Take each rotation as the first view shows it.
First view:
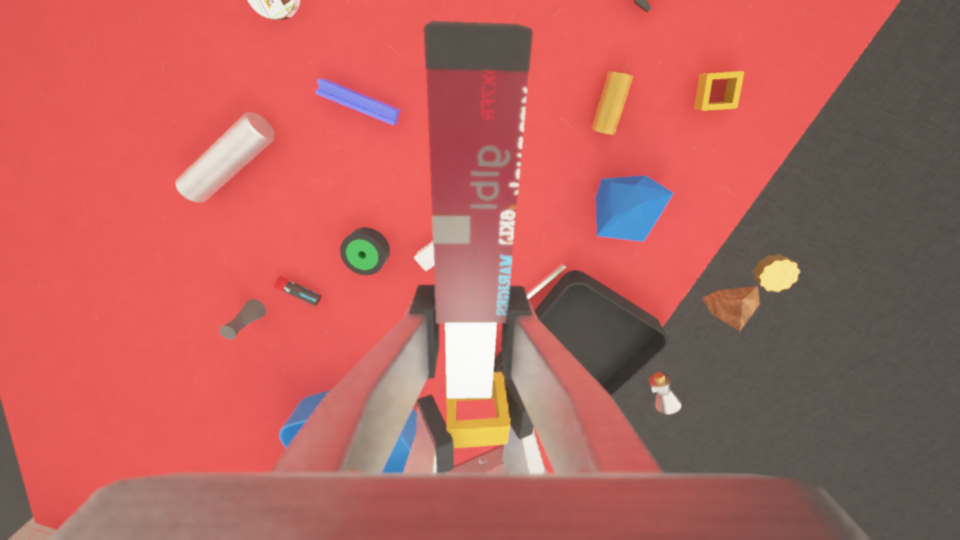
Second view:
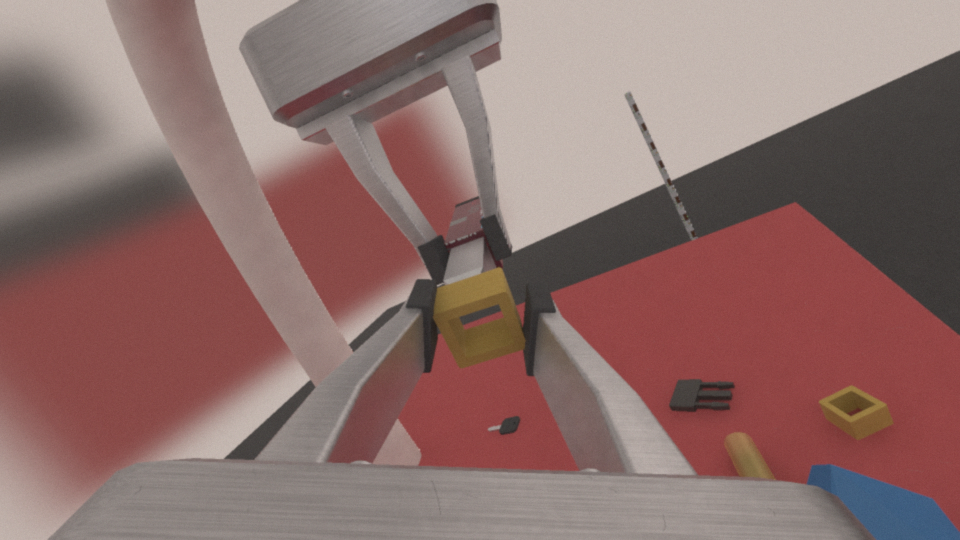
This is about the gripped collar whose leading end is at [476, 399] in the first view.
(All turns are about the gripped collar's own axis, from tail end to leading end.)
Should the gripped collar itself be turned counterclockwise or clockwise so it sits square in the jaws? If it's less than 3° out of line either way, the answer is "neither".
Counterclockwise
